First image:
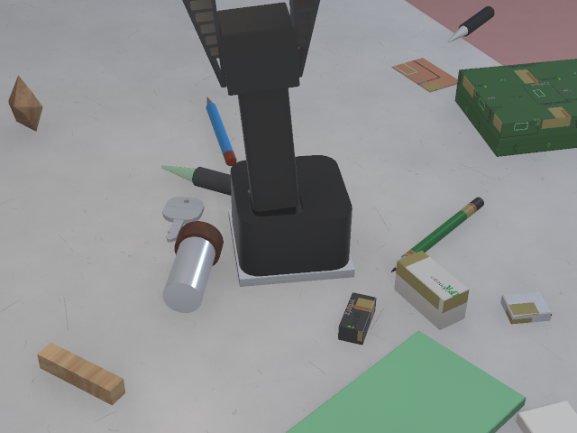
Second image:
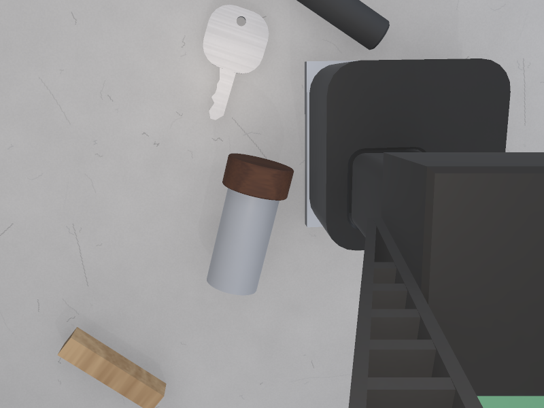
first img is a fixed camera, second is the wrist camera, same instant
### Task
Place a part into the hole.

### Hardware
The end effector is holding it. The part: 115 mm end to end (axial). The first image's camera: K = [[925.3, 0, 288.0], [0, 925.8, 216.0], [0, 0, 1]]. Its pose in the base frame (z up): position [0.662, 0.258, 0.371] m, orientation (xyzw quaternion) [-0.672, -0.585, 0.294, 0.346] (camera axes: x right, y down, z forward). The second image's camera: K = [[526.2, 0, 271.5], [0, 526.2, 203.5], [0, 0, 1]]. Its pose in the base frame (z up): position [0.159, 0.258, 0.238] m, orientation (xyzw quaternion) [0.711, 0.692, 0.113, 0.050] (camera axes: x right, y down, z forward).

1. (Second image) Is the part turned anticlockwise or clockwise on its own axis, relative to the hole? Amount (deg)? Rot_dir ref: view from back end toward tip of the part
1° clockwise
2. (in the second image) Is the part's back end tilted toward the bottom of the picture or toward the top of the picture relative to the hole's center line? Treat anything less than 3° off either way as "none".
Up
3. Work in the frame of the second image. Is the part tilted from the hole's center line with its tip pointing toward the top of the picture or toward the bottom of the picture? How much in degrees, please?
4° down
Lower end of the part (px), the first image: (274, 197)
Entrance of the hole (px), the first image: (275, 200)
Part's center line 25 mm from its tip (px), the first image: (270, 161)
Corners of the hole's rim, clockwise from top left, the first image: (248, 188), (295, 184), (303, 212), (253, 216)
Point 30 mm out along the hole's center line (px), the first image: (275, 158)
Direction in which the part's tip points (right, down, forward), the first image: [0.09, 0.84, 0.54]
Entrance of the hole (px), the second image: (388, 189)
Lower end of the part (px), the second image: (389, 190)
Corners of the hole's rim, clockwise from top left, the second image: (350, 151), (428, 149), (424, 225), (349, 228)
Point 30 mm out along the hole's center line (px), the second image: (416, 207)
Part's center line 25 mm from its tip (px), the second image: (405, 200)
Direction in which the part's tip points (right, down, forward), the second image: [0.00, -0.16, 0.99]
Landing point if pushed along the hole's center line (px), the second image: (387, 189)
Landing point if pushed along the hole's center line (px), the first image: (274, 200)
